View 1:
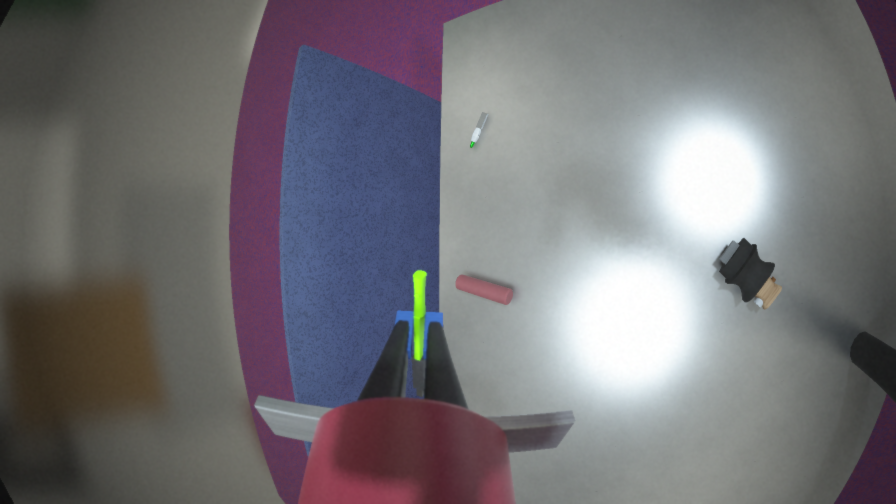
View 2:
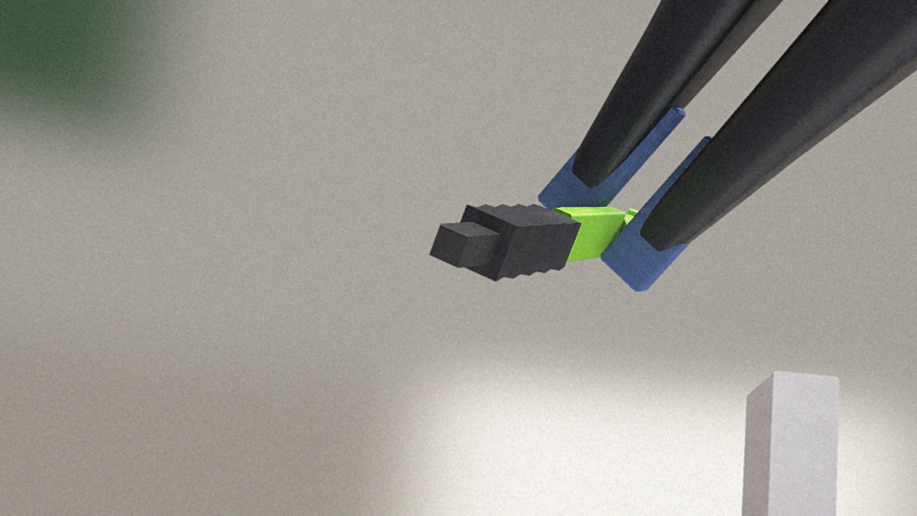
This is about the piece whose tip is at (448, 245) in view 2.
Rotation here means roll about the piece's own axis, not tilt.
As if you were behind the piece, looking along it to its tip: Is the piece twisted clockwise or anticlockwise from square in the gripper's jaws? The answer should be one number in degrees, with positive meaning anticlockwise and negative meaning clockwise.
-20
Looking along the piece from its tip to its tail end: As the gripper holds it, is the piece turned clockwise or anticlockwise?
Anticlockwise
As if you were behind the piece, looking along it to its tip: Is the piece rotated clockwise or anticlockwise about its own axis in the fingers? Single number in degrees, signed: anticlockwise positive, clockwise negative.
-20
